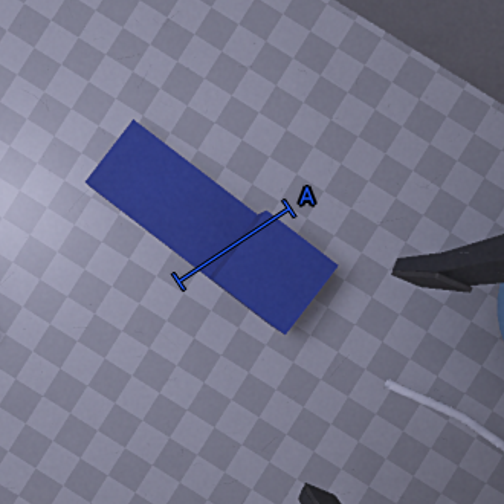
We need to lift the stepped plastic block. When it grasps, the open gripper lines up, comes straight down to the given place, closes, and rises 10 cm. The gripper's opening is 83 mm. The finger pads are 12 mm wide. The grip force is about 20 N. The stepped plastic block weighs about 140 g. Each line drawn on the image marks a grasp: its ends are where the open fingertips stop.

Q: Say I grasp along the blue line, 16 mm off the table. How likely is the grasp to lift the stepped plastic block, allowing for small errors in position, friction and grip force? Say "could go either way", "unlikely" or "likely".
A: unlikely
